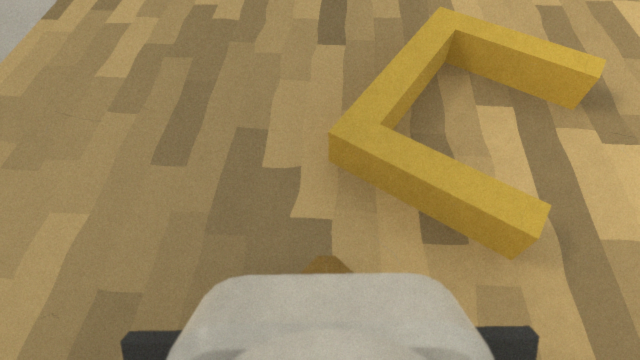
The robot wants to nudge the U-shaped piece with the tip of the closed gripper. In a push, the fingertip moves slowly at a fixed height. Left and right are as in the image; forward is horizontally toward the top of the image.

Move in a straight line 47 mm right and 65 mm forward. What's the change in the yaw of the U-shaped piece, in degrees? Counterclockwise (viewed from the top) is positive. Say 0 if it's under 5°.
0
